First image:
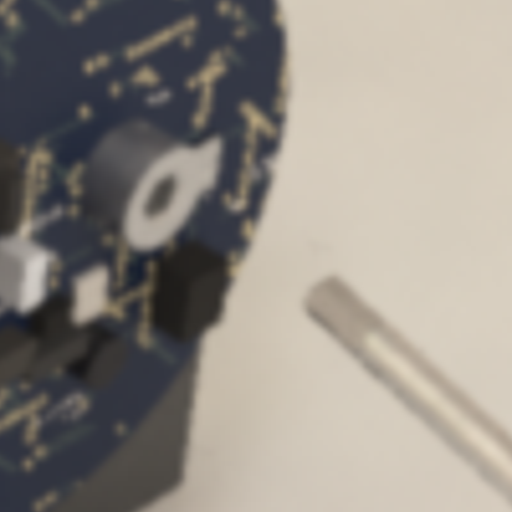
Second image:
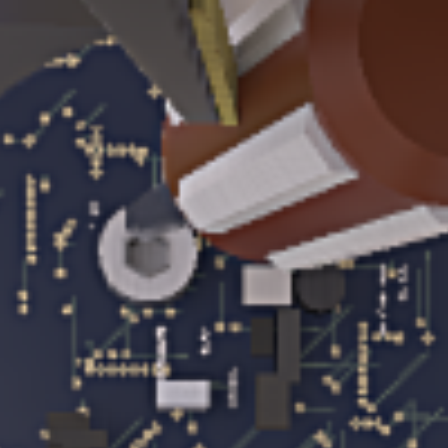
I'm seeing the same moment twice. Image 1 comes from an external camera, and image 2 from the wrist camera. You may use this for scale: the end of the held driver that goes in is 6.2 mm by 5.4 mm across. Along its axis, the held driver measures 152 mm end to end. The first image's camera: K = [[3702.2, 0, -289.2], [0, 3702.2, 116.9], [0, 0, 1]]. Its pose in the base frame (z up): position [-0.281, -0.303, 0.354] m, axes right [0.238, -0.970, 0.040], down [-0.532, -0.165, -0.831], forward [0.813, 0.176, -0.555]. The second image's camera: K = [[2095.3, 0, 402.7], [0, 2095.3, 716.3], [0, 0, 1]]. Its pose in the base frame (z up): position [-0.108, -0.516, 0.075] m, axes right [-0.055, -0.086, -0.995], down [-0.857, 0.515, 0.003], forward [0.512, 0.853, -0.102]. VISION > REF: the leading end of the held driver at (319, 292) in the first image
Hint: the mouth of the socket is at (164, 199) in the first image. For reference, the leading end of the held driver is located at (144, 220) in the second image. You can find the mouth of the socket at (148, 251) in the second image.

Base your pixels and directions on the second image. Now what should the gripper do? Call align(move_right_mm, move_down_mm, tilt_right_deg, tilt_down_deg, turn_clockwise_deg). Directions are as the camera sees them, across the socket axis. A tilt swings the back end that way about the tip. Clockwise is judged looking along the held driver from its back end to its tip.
align(0.0, 0.0, -10, -5, 0)
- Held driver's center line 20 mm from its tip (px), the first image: (429, 393)
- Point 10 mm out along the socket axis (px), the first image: (222, 234)
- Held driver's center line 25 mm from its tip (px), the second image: (173, 204)
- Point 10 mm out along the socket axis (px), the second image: (146, 240)
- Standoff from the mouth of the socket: 26 mm
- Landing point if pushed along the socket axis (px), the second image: (147, 251)
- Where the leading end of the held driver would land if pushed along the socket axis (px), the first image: (164, 198)
